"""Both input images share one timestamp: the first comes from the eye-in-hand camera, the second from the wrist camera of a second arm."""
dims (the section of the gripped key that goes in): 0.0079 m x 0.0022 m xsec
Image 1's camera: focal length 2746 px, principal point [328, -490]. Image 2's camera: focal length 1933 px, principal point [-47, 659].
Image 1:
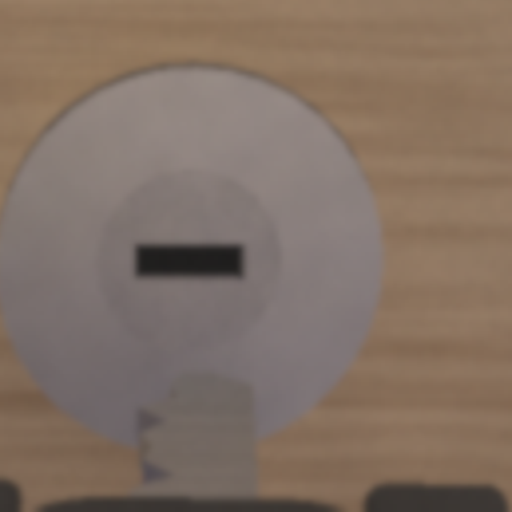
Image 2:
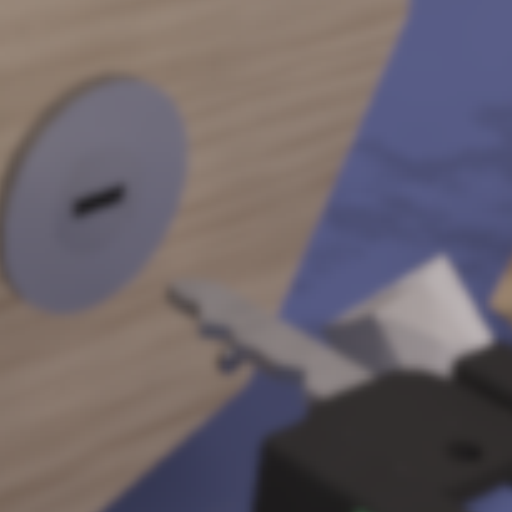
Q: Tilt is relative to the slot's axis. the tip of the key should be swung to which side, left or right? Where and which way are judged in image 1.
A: left
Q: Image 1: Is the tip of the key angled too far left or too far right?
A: Too far right
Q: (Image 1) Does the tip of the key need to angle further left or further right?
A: Further left
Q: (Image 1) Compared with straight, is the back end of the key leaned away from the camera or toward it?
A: Toward the camera
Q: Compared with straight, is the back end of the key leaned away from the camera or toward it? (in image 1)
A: Toward the camera
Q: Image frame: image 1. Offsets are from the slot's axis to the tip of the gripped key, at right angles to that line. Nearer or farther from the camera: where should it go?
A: nearer
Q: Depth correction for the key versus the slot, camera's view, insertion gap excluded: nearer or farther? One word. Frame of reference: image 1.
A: nearer
